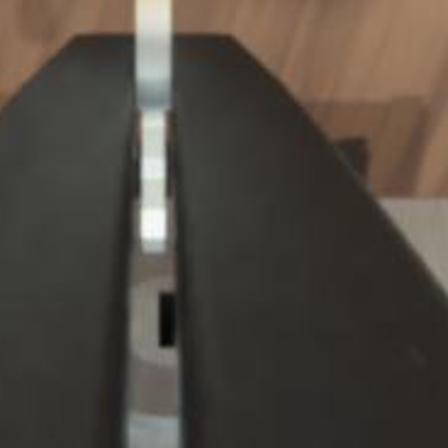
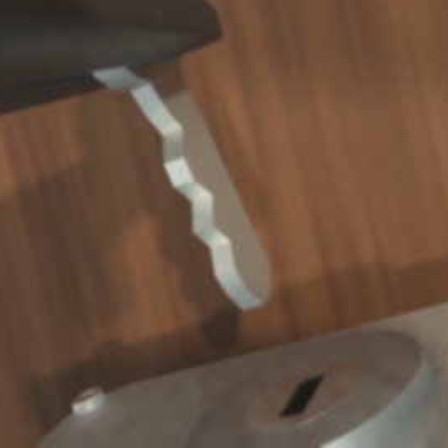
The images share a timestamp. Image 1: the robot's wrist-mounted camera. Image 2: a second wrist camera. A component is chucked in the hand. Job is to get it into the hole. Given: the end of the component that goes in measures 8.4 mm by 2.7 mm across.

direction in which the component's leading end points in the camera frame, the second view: [0.41, 0.91, 0.08]
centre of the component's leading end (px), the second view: (257, 302)
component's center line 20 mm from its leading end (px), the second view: (187, 150)
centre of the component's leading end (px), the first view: (153, 244)
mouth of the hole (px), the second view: (302, 395)
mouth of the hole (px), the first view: (170, 319)

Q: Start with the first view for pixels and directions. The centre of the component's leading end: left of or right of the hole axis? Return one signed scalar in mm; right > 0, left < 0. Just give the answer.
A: -2.4

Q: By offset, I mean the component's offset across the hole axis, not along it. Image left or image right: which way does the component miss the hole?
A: Image left

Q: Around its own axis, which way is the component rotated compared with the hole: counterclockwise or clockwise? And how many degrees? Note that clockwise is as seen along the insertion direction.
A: 0°

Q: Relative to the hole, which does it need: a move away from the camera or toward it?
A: toward

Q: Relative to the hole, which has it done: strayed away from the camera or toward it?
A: away
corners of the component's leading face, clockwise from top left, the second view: (251, 300), (270, 295), (263, 304), (243, 310)

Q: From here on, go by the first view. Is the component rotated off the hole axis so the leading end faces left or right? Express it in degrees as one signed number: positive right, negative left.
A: 0
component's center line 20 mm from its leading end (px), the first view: (153, 135)
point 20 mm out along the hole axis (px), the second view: (231, 240)
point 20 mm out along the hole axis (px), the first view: (172, 218)
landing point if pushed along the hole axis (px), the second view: (294, 384)
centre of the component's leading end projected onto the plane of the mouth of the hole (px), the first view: (153, 297)
